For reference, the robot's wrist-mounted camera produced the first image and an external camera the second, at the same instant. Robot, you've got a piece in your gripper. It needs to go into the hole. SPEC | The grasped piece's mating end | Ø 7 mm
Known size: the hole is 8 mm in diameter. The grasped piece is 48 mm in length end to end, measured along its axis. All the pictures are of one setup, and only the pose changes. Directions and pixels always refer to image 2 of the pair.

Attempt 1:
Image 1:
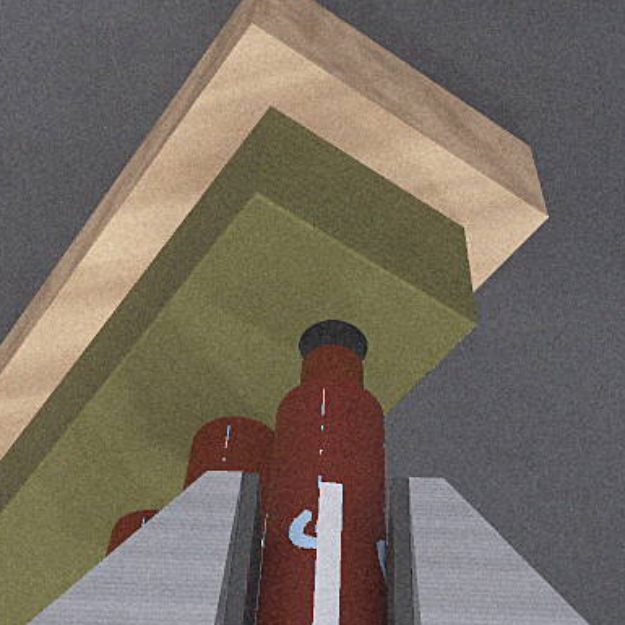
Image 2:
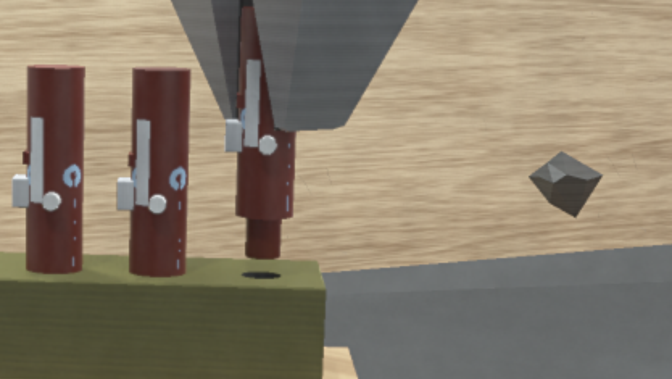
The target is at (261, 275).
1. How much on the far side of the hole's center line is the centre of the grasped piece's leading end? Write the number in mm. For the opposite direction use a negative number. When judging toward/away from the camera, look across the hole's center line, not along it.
0
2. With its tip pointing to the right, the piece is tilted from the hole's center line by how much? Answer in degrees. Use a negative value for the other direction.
0
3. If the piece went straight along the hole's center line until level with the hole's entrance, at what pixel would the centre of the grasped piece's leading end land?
(261, 275)
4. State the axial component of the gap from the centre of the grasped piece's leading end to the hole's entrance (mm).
4

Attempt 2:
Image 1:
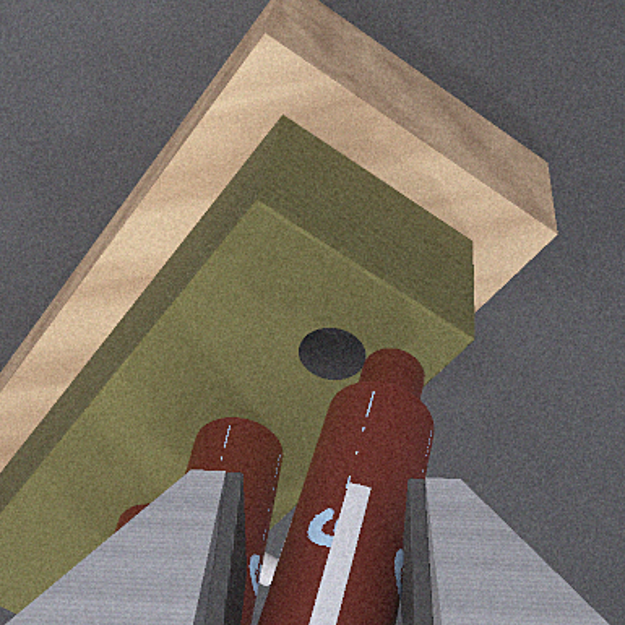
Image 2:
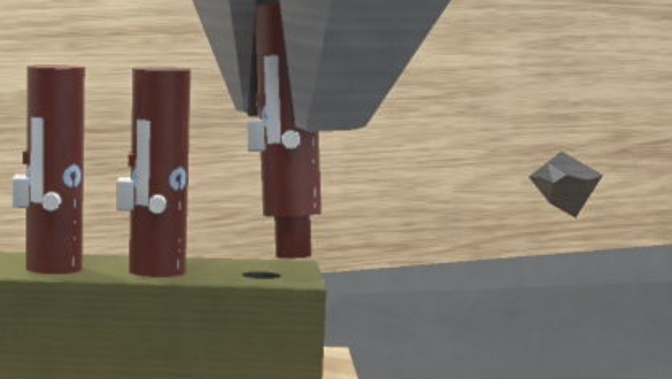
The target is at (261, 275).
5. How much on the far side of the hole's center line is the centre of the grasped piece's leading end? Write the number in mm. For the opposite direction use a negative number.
-5
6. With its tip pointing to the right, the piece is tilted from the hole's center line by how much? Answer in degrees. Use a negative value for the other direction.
4
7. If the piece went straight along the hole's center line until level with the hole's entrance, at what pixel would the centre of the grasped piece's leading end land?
(292, 280)
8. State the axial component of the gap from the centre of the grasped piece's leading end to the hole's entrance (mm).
5

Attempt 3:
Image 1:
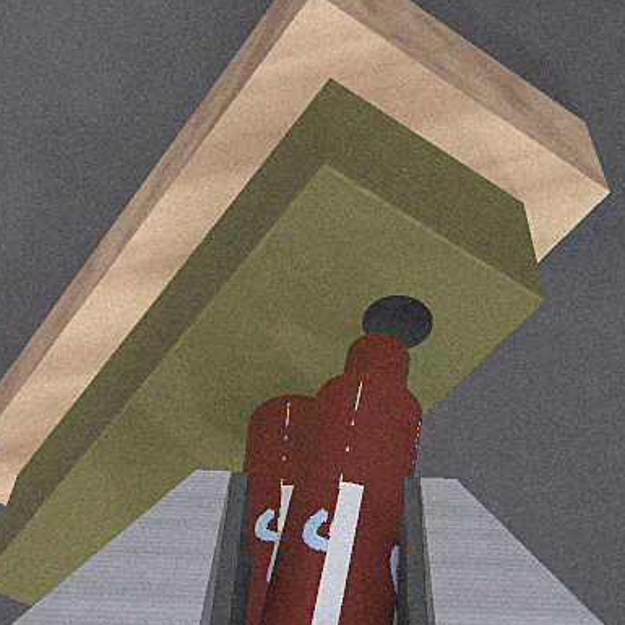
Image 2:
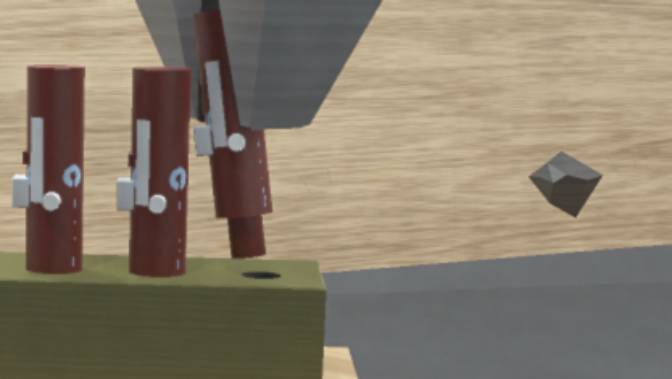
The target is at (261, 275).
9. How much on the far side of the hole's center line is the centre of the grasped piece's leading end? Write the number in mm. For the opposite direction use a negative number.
1
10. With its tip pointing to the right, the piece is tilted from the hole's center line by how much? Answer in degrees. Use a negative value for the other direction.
8
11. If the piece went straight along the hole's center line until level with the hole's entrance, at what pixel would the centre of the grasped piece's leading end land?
(248, 274)
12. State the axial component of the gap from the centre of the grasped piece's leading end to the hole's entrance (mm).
4

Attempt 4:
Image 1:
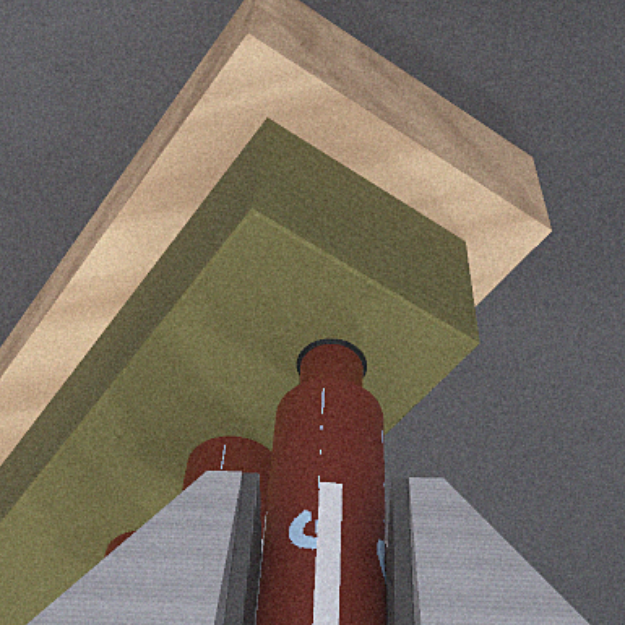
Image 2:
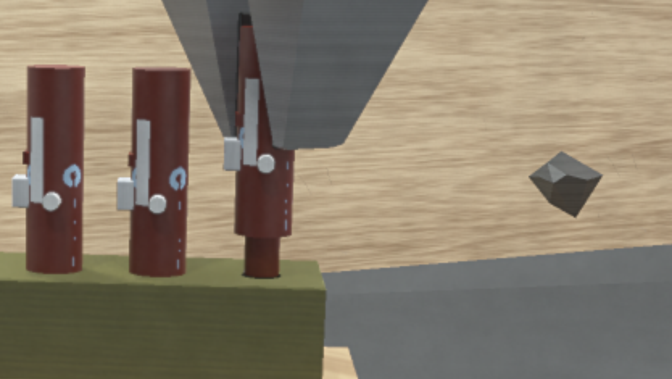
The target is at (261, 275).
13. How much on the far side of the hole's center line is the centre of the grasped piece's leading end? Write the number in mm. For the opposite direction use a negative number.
0
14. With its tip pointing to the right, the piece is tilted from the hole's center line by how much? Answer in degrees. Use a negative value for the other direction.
0
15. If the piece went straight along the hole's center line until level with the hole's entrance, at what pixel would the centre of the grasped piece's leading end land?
(261, 275)
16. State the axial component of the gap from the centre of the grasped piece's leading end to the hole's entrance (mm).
0

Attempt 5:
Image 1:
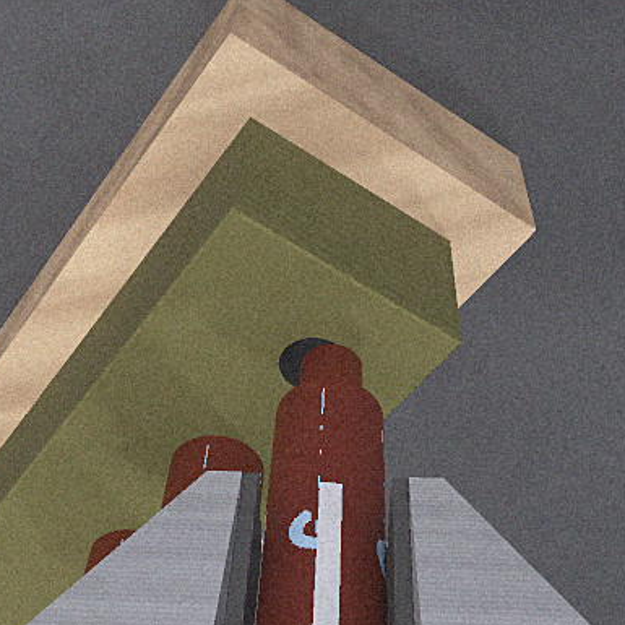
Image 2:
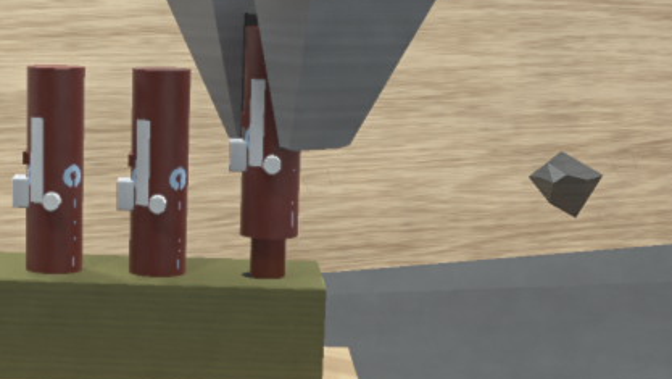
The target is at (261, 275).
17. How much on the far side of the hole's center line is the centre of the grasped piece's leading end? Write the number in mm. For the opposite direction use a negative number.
-2
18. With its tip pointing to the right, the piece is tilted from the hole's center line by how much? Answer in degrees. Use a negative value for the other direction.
0
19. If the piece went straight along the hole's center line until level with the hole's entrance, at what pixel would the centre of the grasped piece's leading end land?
(267, 276)
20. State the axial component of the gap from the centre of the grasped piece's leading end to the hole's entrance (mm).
0

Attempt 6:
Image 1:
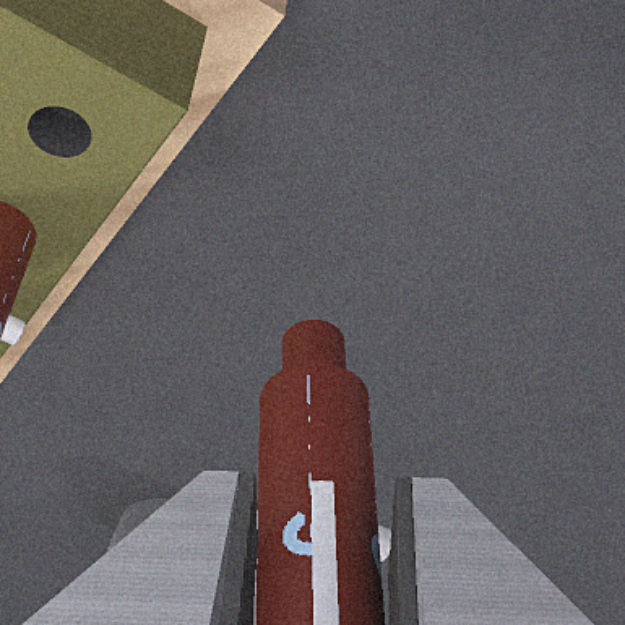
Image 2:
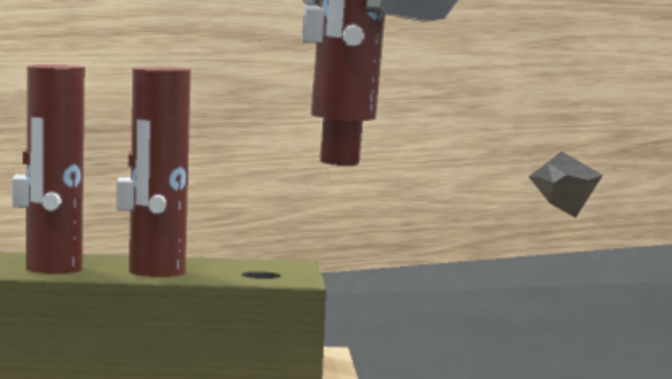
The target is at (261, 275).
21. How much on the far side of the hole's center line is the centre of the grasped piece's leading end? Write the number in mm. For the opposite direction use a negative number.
-31
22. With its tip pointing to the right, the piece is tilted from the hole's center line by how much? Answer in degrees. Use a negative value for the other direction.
-2
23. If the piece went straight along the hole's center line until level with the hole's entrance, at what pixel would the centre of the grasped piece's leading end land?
(333, 309)
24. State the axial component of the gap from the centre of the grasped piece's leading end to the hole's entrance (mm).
26
